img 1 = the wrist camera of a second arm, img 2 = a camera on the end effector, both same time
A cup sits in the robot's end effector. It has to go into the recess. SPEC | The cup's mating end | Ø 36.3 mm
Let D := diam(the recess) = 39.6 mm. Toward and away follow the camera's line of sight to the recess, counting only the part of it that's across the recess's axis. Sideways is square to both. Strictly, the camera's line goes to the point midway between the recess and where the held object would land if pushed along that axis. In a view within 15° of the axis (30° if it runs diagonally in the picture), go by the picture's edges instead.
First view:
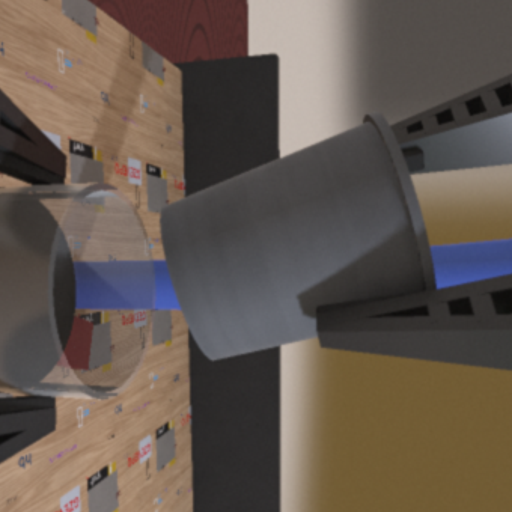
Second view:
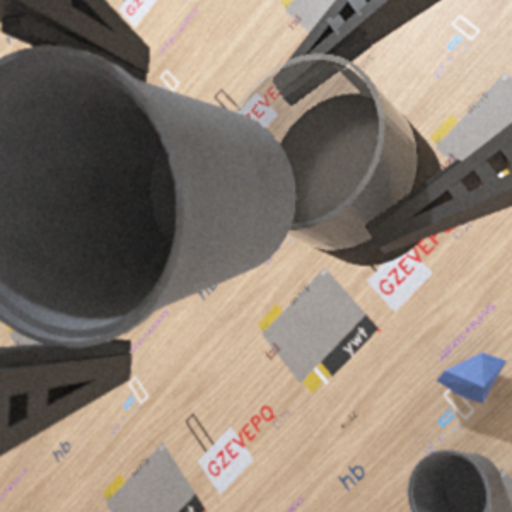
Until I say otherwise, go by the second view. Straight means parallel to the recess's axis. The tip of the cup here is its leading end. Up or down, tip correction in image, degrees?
Down 13°
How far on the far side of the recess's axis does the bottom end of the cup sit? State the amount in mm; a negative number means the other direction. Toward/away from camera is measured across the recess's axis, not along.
4.1
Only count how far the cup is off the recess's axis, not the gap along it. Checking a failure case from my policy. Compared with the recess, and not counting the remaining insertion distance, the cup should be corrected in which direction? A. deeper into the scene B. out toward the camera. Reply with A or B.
B
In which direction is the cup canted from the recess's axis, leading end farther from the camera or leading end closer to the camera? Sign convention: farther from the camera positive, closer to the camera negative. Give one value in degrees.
15
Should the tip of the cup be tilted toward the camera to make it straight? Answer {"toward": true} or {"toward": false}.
{"toward": true}
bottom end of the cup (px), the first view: (192, 283)
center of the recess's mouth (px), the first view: (111, 292)
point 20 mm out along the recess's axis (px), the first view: (205, 293)
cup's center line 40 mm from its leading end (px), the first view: (363, 229)
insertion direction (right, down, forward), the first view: [-0.97, -0.03, 0.26]
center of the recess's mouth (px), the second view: (299, 140)
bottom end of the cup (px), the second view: (220, 194)
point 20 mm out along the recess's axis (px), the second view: (250, 104)
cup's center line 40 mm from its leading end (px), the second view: (92, 199)
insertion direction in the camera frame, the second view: [0.38, 0.18, 0.91]
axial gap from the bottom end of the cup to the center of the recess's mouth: 9.6 mm
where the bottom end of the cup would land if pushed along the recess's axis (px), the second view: (245, 206)
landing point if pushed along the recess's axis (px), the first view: (153, 283)
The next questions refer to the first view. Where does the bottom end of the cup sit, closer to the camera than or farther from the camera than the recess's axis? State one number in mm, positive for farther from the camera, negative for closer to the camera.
19.8
